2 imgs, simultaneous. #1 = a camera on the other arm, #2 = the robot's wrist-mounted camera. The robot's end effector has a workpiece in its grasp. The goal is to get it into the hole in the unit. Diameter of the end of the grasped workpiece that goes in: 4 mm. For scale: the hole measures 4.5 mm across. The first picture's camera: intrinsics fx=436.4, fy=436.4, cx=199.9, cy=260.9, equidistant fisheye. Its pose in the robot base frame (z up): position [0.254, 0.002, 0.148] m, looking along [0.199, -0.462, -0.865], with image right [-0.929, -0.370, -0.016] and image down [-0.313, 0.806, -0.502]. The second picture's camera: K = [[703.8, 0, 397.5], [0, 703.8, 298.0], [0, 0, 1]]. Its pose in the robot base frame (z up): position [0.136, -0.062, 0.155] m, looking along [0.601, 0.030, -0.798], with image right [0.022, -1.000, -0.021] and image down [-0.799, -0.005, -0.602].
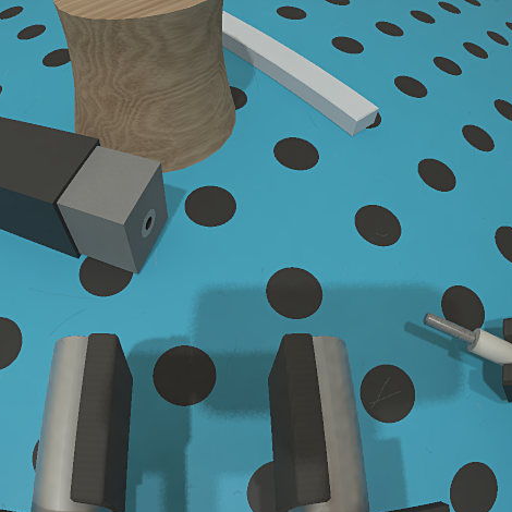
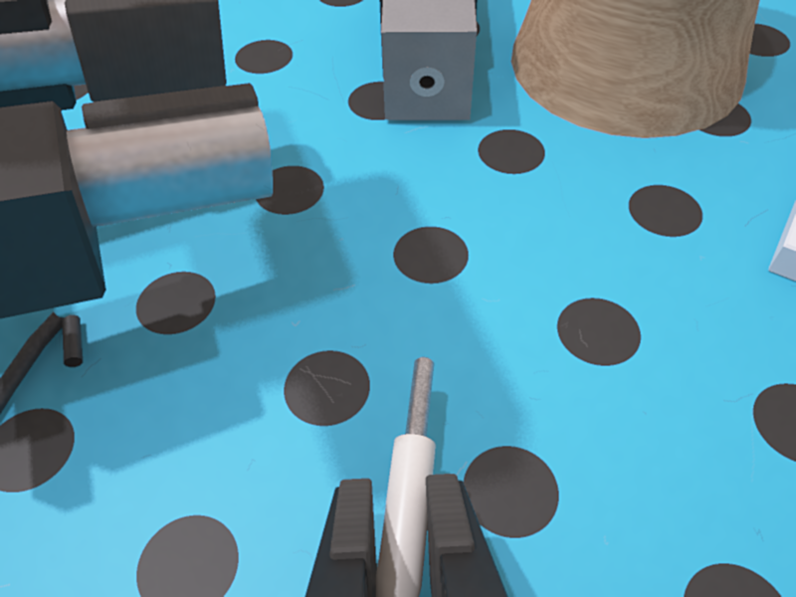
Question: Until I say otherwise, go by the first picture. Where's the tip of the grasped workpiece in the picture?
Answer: [425, 317]
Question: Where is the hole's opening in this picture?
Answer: [148, 223]
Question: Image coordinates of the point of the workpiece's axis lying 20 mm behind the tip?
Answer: [478, 341]
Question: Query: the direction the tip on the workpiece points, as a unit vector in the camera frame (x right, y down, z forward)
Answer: [-0.89, -0.39, 0.25]
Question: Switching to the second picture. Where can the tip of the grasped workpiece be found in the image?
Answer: [424, 360]
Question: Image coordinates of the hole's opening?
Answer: [427, 82]
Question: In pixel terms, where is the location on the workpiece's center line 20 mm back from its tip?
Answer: [413, 453]
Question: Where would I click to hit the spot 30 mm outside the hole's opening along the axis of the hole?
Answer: [427, 156]
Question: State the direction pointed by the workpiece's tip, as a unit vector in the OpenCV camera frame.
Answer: [0.12, -0.79, 0.60]
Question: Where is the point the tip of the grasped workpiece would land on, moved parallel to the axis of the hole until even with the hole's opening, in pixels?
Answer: [424, 82]
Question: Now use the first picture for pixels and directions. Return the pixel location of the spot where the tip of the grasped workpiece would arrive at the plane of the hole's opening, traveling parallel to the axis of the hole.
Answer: [147, 224]
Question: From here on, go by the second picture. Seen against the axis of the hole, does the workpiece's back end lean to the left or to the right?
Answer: left
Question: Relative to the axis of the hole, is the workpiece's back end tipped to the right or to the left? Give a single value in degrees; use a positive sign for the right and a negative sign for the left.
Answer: -6
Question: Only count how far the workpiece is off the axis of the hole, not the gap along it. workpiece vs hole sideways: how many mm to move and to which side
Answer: 0.7 mm, right
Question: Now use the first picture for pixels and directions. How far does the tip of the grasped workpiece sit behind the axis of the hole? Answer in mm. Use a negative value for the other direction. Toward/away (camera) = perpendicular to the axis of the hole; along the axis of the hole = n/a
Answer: -0.4
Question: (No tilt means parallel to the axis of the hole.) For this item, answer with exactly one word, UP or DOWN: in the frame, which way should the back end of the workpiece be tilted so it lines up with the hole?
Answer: UP
